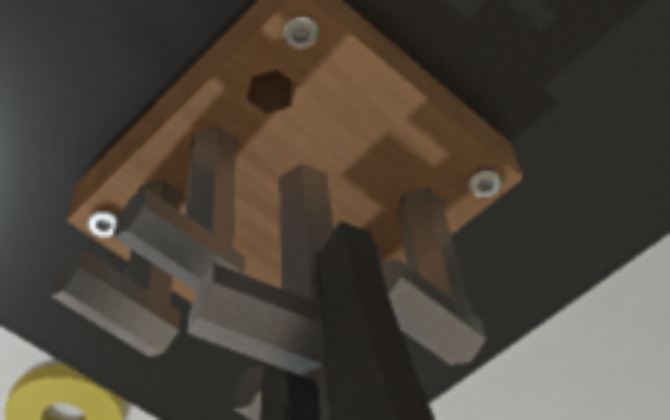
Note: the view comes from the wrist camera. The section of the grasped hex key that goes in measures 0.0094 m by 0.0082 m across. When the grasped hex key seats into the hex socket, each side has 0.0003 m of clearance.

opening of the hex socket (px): (271, 92)
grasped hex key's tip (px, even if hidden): (303, 186)
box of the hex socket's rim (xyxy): [246, 70, 296, 113]
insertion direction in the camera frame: [0.00, -0.54, 0.84]
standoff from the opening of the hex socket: 24 mm
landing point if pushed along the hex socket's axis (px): (298, 113)
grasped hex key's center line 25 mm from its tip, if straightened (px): (311, 283)

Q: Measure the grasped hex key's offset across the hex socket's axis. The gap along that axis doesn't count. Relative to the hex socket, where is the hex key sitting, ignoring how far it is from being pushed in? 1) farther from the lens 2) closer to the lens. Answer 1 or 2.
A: 1

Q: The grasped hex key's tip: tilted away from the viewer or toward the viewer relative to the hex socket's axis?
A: away

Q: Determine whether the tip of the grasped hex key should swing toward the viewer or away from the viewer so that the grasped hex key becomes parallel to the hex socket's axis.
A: toward

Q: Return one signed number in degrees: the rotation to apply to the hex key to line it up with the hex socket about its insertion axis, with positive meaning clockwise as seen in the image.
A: 18

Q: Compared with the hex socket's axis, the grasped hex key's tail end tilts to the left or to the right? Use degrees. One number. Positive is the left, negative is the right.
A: 0
